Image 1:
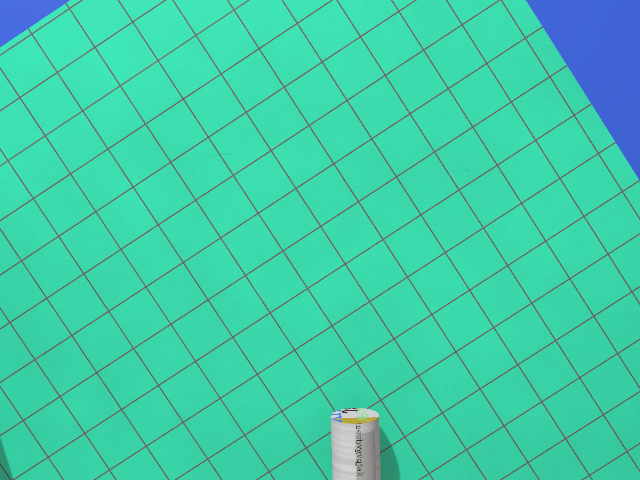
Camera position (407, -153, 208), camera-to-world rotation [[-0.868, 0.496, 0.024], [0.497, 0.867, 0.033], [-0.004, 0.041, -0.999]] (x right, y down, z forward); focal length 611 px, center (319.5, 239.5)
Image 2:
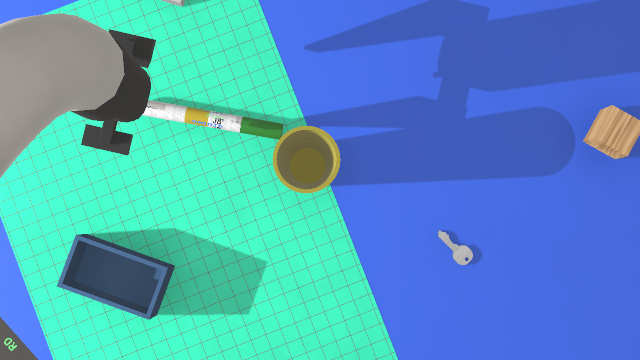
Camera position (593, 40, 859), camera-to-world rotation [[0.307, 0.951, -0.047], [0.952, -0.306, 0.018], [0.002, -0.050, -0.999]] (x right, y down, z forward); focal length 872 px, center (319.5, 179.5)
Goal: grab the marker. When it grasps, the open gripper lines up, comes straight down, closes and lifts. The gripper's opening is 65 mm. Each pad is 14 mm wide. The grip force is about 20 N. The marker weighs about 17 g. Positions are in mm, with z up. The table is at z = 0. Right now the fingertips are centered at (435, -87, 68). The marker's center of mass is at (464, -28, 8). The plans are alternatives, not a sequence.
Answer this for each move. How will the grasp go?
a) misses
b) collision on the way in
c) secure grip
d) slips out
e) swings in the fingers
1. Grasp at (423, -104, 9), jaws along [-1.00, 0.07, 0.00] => a
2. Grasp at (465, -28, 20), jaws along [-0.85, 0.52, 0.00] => a
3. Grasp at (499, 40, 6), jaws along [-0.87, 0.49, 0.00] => b
